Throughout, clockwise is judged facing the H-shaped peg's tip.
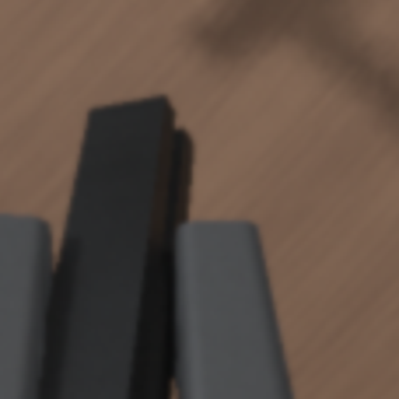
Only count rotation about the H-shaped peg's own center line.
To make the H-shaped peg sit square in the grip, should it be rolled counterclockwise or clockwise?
counterclockwise

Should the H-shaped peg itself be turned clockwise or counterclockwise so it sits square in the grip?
counterclockwise
